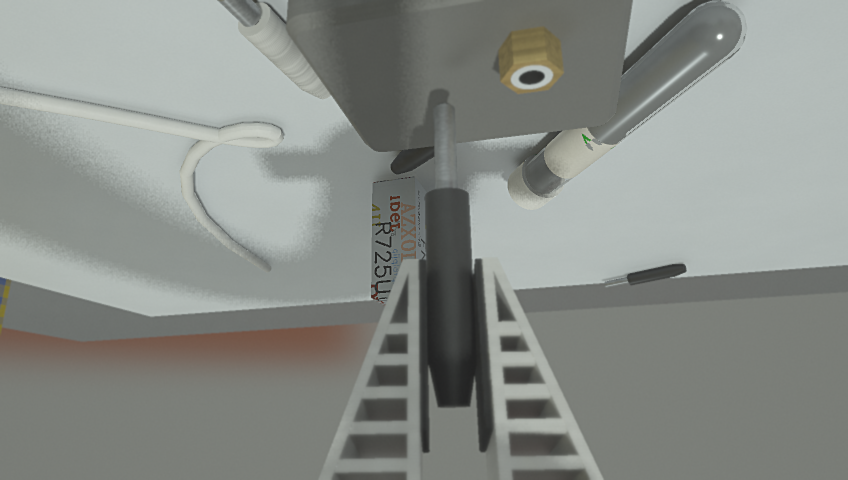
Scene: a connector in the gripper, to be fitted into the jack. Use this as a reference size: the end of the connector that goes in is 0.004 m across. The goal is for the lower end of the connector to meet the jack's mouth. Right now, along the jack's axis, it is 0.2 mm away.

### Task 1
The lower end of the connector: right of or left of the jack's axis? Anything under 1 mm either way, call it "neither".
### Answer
Left

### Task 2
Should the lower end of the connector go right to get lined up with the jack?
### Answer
Yes

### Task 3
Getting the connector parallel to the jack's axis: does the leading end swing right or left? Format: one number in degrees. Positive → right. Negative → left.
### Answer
0.1

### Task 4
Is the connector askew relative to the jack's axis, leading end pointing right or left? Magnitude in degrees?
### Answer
Left, 0.1 deg

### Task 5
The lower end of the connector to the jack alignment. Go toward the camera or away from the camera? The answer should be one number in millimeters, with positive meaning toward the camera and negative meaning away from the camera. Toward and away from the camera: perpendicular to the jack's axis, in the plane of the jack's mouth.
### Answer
6.9

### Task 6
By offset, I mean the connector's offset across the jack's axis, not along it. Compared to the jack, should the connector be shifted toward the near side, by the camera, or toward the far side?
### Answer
Toward the near side, 6.9 mm.

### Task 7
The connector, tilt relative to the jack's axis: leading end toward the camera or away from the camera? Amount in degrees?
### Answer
0.0 deg

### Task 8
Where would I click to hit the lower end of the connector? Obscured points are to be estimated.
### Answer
(443, 106)

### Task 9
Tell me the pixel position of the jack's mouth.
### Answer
(531, 77)

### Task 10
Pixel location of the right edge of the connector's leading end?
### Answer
(451, 105)

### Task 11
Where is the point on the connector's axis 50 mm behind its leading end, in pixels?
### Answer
(453, 382)

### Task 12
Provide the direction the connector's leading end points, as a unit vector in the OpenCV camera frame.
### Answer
[-0.02, -0.95, 0.31]

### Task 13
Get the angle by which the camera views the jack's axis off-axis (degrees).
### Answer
57.3 deg

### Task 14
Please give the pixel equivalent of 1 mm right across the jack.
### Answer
5.9

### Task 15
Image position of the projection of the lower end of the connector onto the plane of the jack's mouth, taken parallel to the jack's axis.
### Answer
(443, 105)

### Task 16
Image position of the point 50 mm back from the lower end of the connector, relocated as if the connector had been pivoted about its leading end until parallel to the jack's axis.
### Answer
(452, 382)
